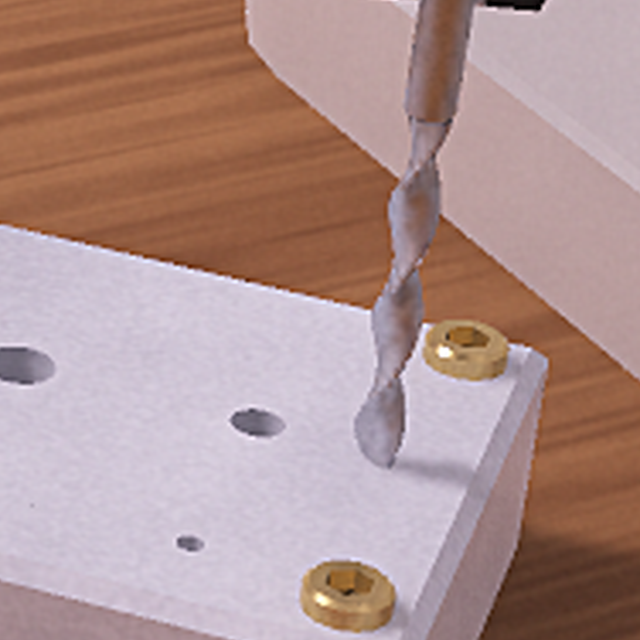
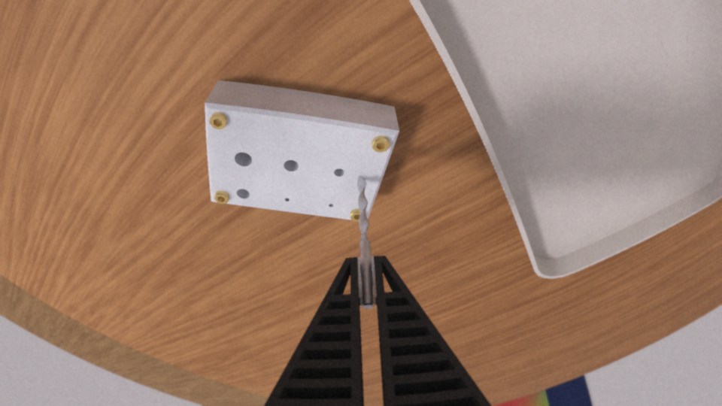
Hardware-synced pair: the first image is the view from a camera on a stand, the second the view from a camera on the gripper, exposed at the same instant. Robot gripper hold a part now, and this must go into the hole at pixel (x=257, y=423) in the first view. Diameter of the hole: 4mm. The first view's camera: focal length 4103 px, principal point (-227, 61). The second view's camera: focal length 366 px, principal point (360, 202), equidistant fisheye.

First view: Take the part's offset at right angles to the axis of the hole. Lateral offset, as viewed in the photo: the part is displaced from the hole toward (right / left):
Right
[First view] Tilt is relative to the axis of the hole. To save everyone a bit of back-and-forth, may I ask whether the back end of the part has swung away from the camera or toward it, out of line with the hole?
Toward
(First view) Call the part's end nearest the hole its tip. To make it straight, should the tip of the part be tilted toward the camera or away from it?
The tip should be tilted 5° toward the camera.
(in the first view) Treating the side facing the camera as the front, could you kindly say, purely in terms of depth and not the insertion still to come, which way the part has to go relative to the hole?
Toward the back
